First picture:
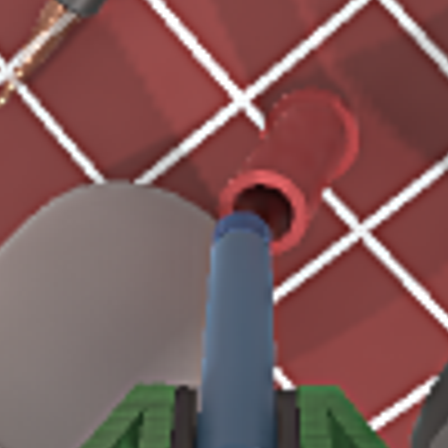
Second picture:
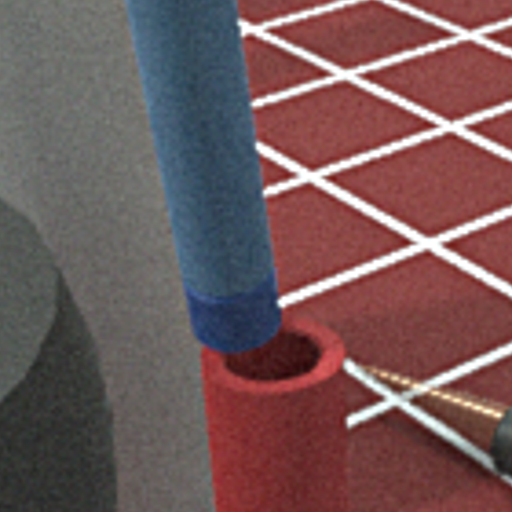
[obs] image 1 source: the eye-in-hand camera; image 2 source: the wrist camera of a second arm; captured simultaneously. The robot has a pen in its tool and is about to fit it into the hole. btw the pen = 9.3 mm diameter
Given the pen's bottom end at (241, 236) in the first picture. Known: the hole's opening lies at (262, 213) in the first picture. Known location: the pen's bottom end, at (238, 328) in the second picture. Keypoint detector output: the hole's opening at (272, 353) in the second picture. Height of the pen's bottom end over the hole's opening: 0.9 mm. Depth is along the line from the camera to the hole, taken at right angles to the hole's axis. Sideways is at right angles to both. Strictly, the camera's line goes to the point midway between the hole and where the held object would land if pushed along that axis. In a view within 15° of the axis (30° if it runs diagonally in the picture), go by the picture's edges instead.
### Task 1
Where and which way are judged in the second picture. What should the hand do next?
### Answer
Tilt the pen's back end 4° to the right and 12° away from the viewer, pivoting on its leading end. Shift the pen 3.3 mm to the right and 3.8 mm toward the viewer. Then guide it straight in.
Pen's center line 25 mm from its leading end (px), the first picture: (240, 300)
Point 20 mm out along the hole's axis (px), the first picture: (234, 257)
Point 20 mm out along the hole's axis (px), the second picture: (260, 170)
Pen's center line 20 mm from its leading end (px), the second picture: (210, 170)
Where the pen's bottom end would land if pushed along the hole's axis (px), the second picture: (238, 335)
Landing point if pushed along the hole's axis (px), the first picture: (243, 234)
